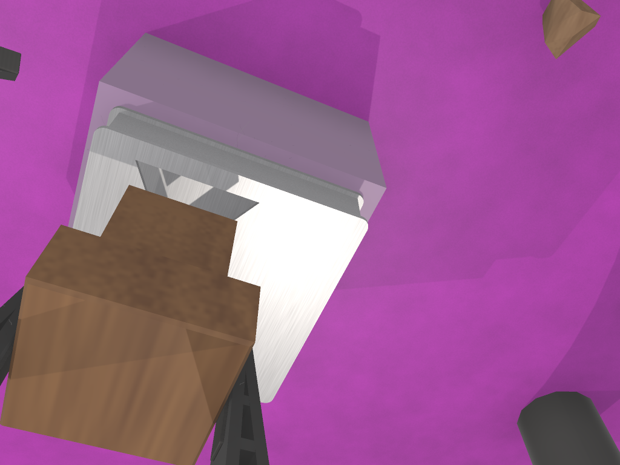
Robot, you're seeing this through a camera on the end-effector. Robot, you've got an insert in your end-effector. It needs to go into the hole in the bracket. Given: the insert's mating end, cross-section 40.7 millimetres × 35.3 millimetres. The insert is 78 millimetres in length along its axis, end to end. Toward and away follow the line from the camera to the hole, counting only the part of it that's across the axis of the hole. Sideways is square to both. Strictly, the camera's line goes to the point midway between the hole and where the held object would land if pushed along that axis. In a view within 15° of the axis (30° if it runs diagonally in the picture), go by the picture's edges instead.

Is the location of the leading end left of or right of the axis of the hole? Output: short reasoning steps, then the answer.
Leading end at (176, 227), hole at (188, 211)
Gap along the axis ≈ 13.6 mm
Pushed straight in, it lands at (182, 208)
Its miss has a component of 6.5 px left
Scale that way ≈ 2.58 px/mm
Offset = 6.5 / 2.58 = 2.5 mm
So: left
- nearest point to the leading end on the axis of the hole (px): (182, 229)
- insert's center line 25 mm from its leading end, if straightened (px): (162, 266)
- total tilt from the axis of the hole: 0 degrees
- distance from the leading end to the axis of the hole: 2.5 mm
